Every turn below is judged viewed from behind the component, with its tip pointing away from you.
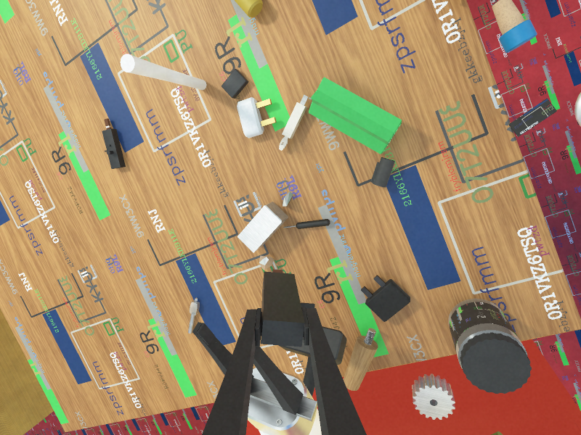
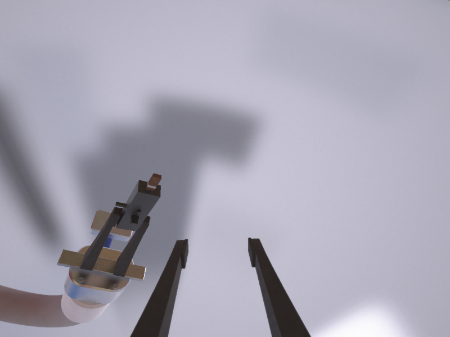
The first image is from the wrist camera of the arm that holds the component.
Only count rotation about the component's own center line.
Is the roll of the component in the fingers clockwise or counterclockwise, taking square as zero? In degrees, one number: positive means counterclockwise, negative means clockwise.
-7
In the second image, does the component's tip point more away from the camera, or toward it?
toward
